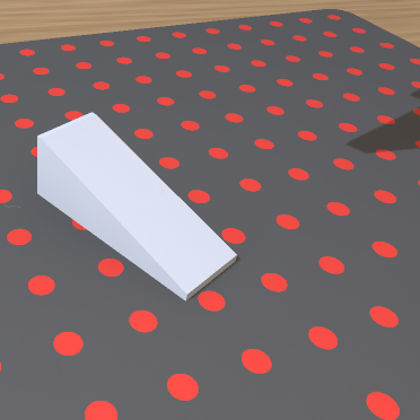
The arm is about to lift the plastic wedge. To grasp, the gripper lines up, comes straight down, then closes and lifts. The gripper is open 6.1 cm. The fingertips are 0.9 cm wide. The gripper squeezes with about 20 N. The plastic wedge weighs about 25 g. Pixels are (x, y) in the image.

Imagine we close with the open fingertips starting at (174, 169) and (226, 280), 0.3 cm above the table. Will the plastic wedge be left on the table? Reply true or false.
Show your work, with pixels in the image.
Way in: clear.
The fingers overlap it by 0.7 cm from their tips.
They meet a corner or a slope.
That's too steep for friction to hold.
Answer: true
